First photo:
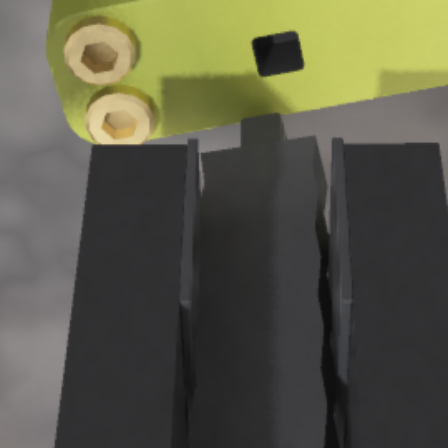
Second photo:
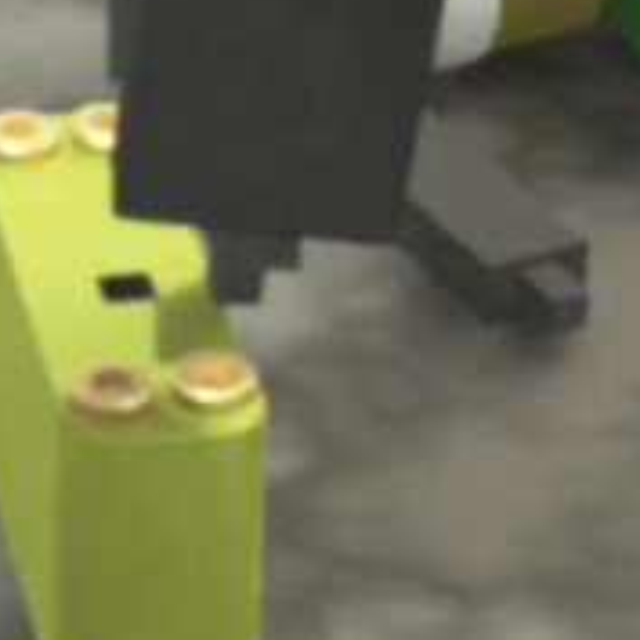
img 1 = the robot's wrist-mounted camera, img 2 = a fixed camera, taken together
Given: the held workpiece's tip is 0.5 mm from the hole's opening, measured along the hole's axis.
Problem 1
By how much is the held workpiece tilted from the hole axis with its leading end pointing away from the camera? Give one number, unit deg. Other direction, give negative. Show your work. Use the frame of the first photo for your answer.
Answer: If it were straight, the held workpiece would be seen about 34° from end-on
It's seen about 41° from end-on
Its back end leans 41 - 34 = 7° away from the camera, so its leading end points towards the camera
Answer: -7
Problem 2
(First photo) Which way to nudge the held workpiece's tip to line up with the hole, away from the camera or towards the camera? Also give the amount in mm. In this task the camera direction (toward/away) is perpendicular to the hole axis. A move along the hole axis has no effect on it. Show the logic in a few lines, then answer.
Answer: The first photo: leading end at [264, 129], hole at [278, 54]
The second photo: leading end at [232, 291], hole at [126, 287]
Let g be the gap along the axis, d the offset away from the first photo's camera, and s the offset to the right in the first photo
s ≈ -2.0 mm
In the first photo it looks 7.4 mm out along the axis: 0.52 g + 0.85 d + 0.01 s = 7.4
In the second photo it looks -0.2 mm out along the axis: 0.85 g + 0.05 d + 0.52 s = -0.2
Solving: g = 0.5 mm, d = 8.4 mm
Answer: 8.4 mm towards
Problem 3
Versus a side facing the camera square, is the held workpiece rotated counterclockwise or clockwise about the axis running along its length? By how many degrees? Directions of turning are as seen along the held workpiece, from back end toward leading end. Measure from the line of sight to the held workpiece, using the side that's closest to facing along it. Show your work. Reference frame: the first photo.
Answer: Across its leading end, its midline runs from [244, 132] to [284, 126]
Square to the camera, that would run from [244, 129] to [284, 129]
So it's rolled about 11° counterclockwise
Answer: 11 degrees counterclockwise
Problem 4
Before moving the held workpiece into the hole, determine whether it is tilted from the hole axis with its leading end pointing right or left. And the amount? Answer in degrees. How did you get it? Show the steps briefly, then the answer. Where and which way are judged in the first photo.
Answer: Leading end at [264, 129]
30 mm back along its center line: [265, 359]
If it were straight, that would be at [280, 329]
The difference has a component of 17.9 px left
At about 11.78 px/mm, that's 17.9 / 11.78 = 1.5 mm
Its back end leans asin(1.5 / 30) = 3° that way, so its leading end points right
Answer: 3 degrees right
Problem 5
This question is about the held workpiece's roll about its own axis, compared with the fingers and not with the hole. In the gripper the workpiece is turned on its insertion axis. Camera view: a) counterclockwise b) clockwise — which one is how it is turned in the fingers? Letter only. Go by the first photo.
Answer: a
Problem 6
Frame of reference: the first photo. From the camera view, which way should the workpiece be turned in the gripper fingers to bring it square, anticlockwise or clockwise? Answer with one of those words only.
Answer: clockwise
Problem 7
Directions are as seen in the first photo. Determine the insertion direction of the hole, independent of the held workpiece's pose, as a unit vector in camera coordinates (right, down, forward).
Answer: [-0.03, -0.57, 0.82]
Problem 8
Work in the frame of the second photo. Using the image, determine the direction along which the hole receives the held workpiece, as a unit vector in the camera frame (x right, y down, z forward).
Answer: [0.02, 0.87, 0.49]
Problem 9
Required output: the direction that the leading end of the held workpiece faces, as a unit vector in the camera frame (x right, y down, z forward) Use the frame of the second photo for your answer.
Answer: [-0.09, 0.84, 0.53]
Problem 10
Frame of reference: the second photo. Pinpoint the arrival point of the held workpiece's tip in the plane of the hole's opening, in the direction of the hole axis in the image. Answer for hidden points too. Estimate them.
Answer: [231, 296]
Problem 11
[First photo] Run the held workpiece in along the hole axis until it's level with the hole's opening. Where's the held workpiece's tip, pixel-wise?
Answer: [264, 127]
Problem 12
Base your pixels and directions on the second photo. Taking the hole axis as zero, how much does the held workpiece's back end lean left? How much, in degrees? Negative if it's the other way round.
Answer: -7
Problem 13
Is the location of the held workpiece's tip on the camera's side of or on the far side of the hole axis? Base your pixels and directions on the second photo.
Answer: Camera's side
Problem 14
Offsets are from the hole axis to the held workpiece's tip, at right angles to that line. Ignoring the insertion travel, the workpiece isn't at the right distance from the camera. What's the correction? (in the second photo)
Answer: Move it farther from the camera.
